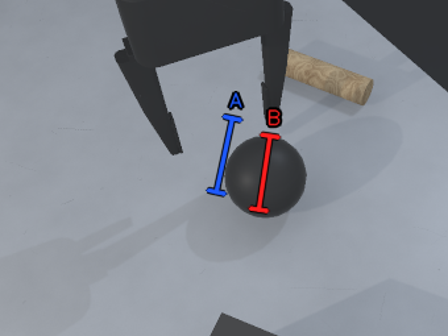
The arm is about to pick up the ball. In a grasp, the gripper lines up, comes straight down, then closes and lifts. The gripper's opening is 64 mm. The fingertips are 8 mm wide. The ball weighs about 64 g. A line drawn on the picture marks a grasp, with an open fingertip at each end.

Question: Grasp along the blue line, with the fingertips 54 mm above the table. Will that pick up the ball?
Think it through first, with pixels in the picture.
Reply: Open fingertips: (216, 192) and (232, 118)
Way in: clear.
Between the pads: nothing. They close 6 mm short of it.
Answer: No.
